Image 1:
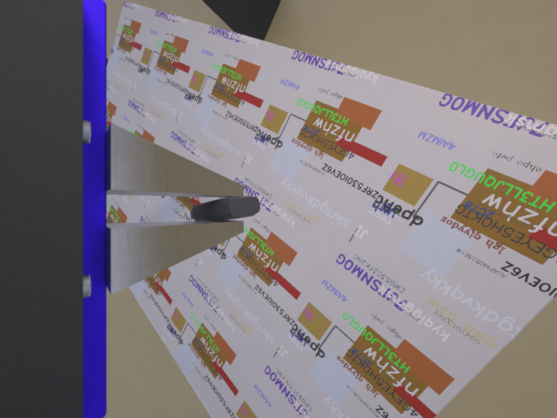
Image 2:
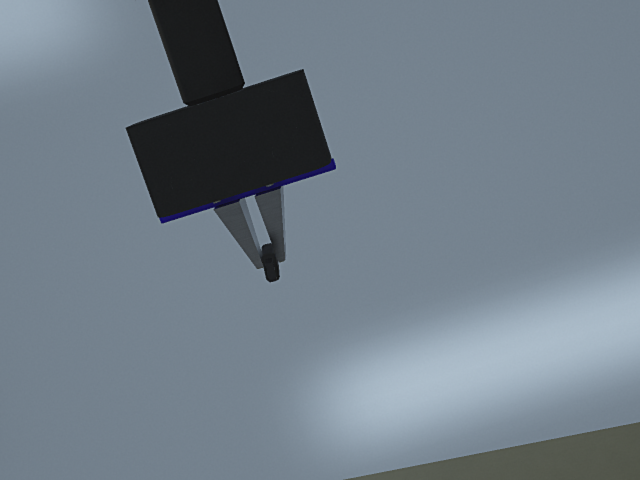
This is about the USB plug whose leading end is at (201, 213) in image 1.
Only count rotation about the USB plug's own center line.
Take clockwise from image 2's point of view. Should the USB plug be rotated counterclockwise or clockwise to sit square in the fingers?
counterclockwise
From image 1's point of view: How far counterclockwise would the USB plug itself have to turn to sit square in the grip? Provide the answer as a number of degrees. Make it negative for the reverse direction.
-7
